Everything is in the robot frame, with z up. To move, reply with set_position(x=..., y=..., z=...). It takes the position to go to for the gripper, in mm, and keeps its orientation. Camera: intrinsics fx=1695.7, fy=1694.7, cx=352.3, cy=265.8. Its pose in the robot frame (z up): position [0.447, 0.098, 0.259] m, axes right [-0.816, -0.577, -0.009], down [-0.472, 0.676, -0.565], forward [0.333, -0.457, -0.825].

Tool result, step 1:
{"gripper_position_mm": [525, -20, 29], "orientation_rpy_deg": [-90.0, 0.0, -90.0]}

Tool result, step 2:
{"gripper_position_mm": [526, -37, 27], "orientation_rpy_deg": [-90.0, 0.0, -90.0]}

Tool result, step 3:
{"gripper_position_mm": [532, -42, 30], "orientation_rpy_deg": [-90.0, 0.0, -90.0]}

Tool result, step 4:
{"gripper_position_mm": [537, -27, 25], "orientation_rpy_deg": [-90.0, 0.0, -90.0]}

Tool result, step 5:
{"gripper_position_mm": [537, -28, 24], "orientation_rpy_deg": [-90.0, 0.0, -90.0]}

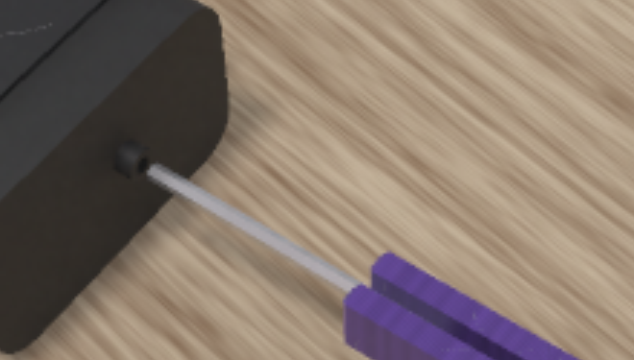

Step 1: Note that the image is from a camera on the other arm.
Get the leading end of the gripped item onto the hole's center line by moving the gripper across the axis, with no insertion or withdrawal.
set_position(x=537, y=-28, z=24)
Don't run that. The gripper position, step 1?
[525, -20, 29]
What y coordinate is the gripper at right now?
-28
